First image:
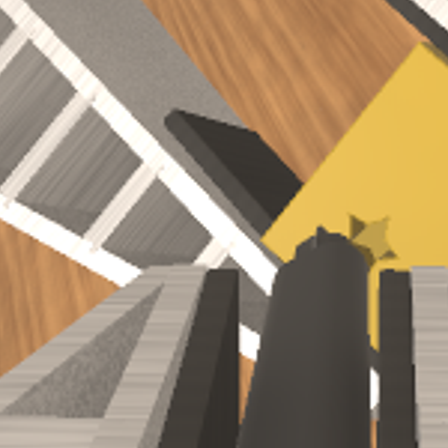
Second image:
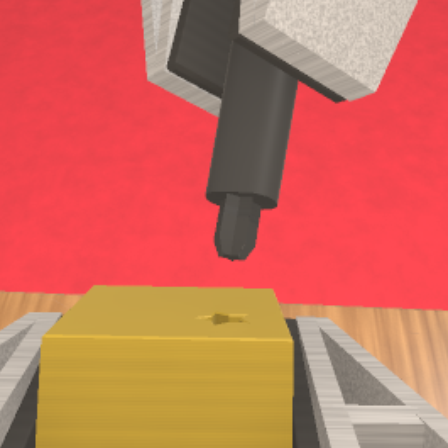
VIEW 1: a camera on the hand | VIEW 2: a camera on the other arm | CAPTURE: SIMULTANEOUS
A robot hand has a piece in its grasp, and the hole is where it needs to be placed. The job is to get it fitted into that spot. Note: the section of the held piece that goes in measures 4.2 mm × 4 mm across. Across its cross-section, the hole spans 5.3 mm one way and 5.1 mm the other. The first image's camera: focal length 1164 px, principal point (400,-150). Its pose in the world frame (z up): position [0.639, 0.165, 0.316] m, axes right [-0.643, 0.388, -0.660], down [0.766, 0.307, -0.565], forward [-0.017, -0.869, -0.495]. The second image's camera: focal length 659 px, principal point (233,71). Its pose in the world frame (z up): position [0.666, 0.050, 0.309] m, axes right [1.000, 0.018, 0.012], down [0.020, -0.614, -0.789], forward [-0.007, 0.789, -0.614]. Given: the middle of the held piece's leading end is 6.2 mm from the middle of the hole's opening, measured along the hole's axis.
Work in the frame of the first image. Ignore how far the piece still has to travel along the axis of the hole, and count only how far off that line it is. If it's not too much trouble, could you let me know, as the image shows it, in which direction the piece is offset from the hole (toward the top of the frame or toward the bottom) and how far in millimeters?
Toward the top of the frame, 1.1 mm

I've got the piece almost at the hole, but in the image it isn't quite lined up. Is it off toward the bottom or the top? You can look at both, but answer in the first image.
top

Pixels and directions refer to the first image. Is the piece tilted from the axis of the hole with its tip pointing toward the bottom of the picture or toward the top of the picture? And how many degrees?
up, 21 deg

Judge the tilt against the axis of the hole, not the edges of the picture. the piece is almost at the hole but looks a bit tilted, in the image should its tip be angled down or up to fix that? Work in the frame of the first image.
its tip should be angled down.

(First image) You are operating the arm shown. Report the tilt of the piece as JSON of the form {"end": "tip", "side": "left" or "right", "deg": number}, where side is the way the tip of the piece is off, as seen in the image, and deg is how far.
{"end": "tip", "side": "left", "deg": 11}

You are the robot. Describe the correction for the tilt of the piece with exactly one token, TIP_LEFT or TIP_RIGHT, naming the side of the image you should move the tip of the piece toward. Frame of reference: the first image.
TIP_RIGHT

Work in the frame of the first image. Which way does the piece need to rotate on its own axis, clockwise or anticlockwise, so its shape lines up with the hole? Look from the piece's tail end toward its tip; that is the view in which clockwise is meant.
anticlockwise

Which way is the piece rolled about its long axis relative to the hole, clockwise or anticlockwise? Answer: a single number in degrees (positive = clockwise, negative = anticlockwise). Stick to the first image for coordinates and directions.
24
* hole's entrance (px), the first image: (367,244)
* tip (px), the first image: (324,240)
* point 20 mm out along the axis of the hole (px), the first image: (305,286)
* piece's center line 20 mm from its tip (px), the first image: (308,397)
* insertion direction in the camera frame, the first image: [0.19, 0.18, 0.97]
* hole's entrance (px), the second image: (224,317)
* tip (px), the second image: (231,257)
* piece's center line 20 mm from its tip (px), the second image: (261,80)
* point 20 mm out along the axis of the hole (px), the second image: (228,117)
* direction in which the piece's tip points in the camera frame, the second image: [-0.17, 0.86, -0.49]
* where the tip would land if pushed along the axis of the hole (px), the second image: (229,324)
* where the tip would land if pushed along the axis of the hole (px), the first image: (342,229)

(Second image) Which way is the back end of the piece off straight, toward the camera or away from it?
Away from the camera, by 22°.

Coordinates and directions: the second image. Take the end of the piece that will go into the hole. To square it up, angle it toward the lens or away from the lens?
Away from the lens

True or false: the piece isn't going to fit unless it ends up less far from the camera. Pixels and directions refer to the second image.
False

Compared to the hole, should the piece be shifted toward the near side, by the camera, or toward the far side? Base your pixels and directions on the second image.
Toward the far side, 2.4 mm.
